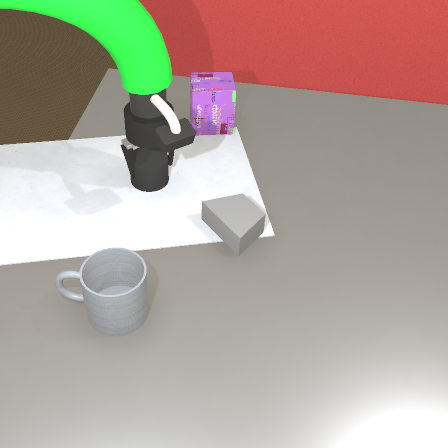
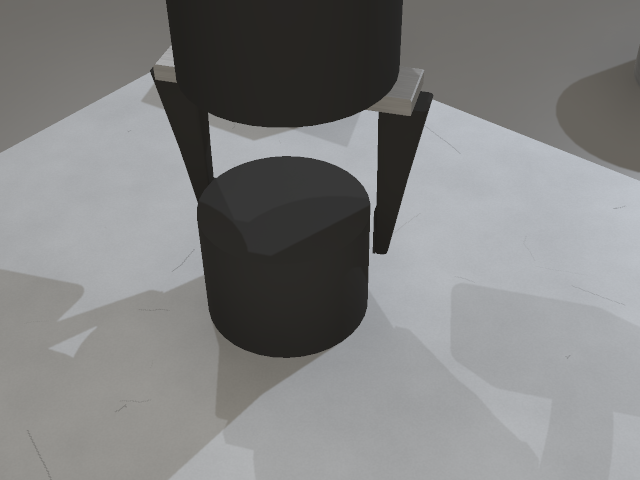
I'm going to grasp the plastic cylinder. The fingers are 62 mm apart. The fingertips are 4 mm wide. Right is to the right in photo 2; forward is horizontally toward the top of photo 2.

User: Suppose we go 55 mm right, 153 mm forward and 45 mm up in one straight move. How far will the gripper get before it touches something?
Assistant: All the way
